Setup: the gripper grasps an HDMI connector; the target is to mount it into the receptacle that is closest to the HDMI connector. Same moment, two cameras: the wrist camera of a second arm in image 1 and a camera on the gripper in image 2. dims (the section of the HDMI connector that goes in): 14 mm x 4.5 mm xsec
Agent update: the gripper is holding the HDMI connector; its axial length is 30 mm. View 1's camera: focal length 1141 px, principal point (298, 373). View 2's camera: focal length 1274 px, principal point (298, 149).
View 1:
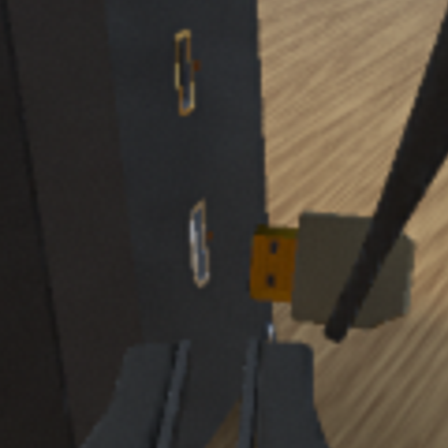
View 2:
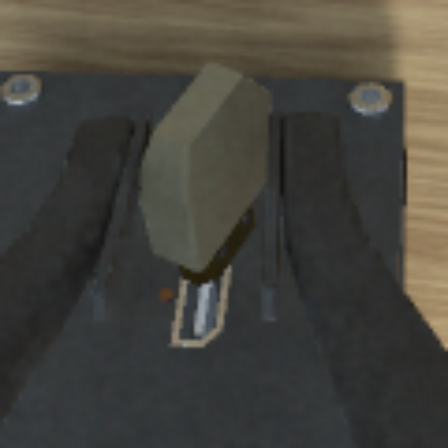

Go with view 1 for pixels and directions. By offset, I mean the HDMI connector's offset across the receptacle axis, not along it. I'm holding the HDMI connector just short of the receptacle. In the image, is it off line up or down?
down
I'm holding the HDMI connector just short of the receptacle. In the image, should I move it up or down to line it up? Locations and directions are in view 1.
up
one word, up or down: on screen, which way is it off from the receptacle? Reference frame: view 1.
down
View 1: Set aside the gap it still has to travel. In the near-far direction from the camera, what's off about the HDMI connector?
It's too near the camera.
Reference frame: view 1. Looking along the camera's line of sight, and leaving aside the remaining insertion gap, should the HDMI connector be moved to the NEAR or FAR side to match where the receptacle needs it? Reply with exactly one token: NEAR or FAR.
FAR
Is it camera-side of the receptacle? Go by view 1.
Yes.
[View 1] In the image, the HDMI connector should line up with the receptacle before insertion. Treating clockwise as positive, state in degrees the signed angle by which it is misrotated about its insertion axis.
+24°
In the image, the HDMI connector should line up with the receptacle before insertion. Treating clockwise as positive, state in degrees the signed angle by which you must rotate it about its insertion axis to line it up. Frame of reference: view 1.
-24°
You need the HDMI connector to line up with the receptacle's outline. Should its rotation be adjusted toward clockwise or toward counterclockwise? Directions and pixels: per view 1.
It should be adjusted toward counterclockwise.
